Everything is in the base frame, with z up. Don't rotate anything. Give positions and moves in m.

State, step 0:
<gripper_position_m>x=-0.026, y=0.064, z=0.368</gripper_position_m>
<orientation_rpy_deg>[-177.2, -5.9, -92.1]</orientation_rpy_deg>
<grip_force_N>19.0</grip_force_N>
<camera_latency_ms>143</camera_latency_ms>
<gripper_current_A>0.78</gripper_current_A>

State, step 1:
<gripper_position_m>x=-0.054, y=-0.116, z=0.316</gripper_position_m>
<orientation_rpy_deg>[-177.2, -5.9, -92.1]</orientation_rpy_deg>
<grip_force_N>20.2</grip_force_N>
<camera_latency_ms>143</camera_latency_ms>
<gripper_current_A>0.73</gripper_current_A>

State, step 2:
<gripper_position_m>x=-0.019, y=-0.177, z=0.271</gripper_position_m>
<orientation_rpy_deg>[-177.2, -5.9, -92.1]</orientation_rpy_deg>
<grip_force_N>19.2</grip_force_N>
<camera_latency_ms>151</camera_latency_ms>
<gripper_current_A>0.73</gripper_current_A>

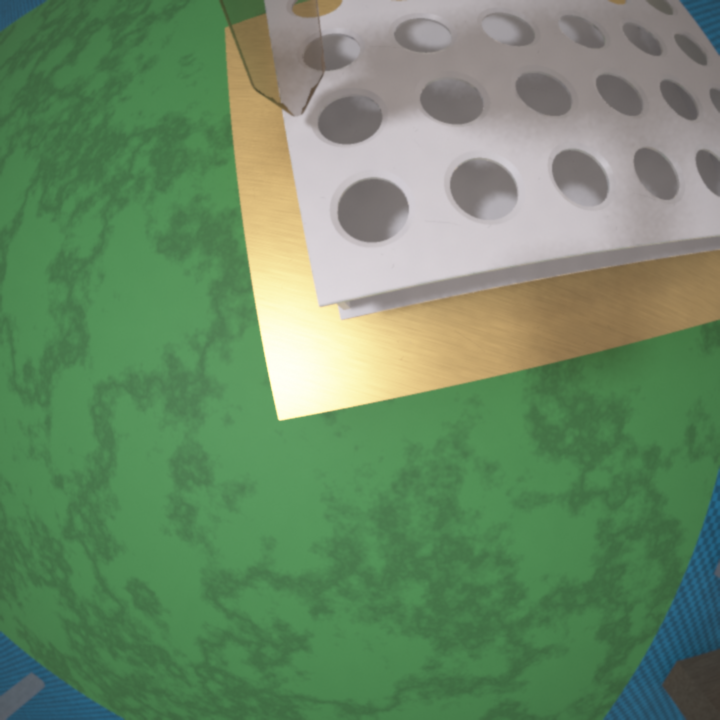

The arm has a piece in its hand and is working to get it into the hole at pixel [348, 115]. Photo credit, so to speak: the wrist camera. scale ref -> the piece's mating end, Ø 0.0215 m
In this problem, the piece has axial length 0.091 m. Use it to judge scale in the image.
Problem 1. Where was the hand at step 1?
x=-0.054, y=-0.116, z=0.316

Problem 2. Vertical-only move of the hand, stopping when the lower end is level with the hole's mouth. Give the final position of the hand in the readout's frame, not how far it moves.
x=-0.019, y=-0.177, z=0.263
